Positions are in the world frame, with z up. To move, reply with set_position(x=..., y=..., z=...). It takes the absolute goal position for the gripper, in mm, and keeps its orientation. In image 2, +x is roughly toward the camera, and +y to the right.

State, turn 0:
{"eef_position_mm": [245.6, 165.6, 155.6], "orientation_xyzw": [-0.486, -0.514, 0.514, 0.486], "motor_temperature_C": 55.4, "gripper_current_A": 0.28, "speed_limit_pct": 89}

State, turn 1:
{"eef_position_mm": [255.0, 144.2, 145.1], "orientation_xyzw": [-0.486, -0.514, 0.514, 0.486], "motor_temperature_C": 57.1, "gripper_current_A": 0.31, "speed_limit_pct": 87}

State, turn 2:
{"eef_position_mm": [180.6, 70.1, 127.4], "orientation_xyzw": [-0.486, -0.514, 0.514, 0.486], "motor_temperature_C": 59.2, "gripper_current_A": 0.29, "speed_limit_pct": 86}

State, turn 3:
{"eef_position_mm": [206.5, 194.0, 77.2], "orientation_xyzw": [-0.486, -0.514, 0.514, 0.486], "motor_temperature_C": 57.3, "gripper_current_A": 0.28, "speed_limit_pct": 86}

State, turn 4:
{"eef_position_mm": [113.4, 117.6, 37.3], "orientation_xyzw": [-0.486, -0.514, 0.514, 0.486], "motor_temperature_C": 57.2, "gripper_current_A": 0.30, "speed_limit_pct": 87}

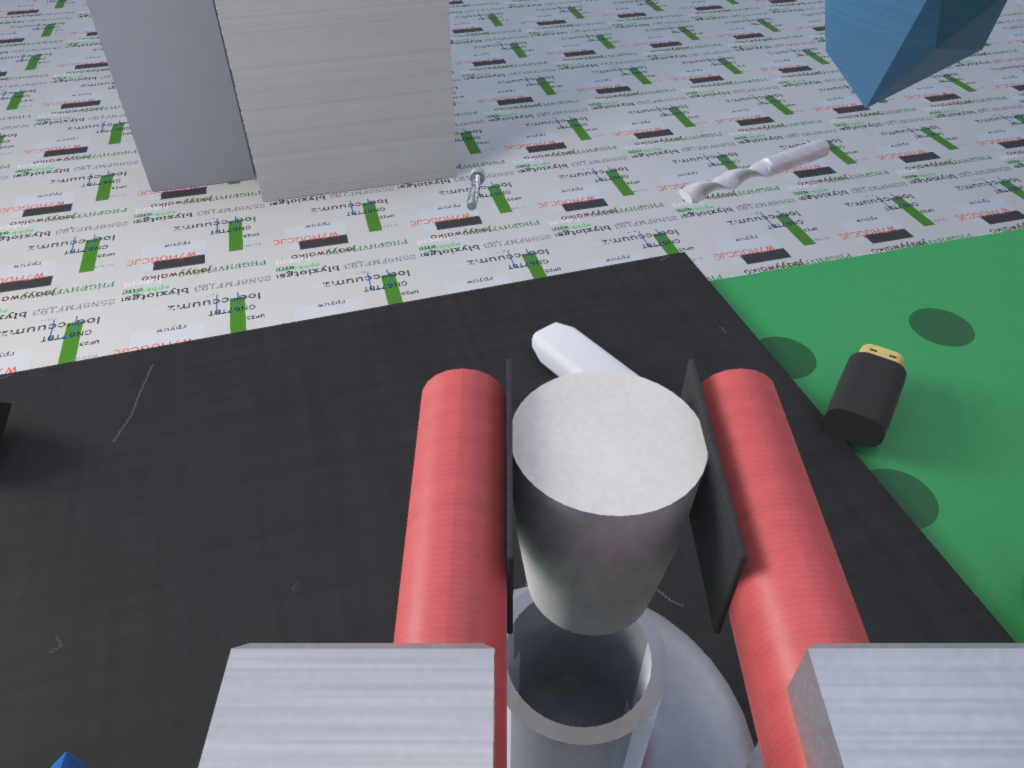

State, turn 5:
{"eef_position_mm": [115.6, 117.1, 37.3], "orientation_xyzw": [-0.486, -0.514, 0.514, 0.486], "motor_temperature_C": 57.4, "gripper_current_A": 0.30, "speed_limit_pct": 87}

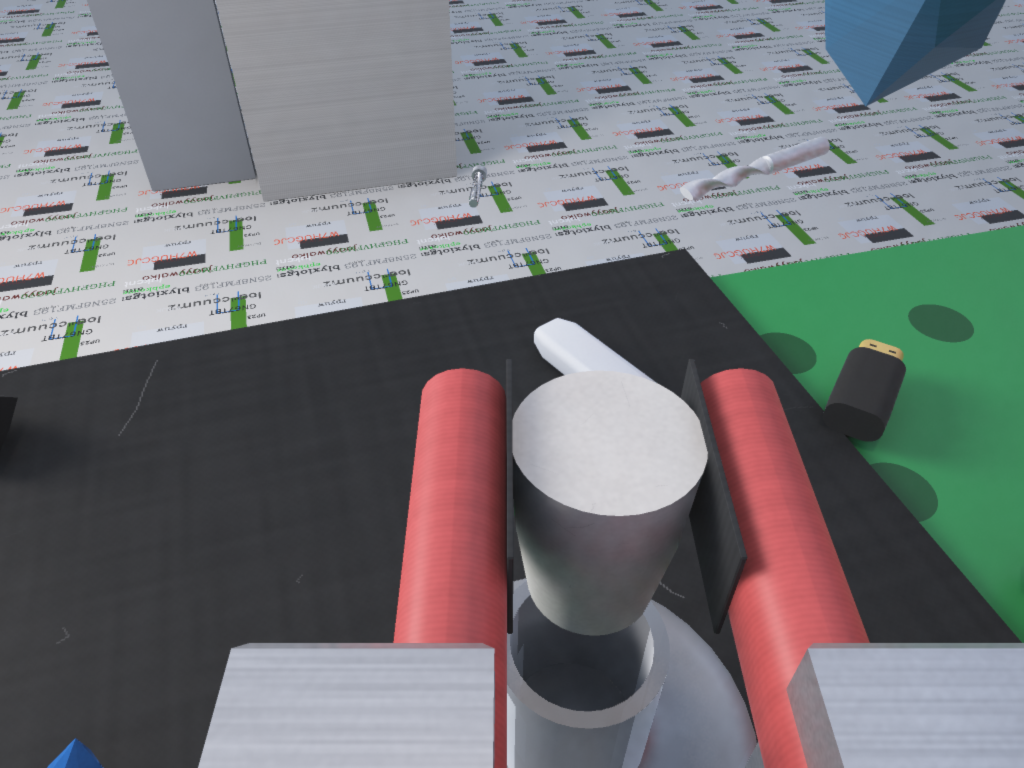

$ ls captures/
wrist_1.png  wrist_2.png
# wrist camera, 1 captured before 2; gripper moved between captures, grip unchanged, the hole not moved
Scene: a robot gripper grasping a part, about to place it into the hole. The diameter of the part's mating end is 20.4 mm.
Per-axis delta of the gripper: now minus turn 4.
[2.2, -0.5, 0.0]

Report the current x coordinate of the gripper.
115.6 mm
